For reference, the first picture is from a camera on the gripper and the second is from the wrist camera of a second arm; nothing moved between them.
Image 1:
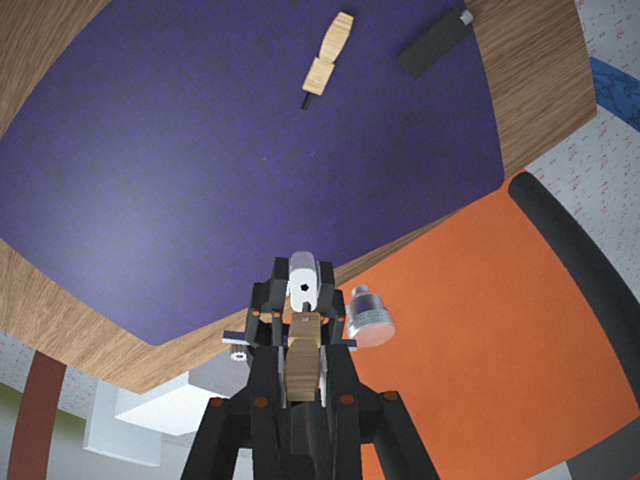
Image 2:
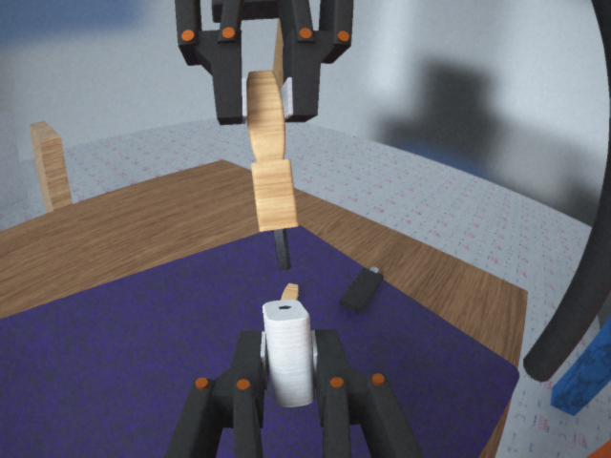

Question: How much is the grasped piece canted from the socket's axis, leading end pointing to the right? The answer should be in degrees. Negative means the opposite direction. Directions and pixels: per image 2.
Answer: +3
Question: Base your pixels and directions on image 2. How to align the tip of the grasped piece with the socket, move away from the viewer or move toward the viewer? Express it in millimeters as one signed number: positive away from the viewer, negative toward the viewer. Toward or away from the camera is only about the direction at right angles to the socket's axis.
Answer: +4.0
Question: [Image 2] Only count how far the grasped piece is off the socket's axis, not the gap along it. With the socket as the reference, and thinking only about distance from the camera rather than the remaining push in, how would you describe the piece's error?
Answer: Closer to the camera than the target
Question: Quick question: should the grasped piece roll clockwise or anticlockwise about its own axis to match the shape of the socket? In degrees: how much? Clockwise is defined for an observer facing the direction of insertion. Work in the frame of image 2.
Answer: Hard to tell from this view: somewhere between 5 degrees clockwise and 25 degrees anticlockwise. I'd look again from closer, or from another side.
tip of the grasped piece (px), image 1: (306, 304)
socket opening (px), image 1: (304, 287)
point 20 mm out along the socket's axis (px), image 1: (305, 300)
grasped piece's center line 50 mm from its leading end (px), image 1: (303, 351)
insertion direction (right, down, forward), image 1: [-0.07, -0.24, 0.97]
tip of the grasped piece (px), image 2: (284, 269)
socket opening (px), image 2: (284, 307)
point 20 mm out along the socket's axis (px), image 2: (281, 261)
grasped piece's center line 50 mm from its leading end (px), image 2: (268, 145)
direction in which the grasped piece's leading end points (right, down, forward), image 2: [0.13, 0.99, 0.06]
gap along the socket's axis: 17.2 mm
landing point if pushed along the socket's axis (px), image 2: (287, 310)
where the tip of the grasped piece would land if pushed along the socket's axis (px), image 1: (305, 293)
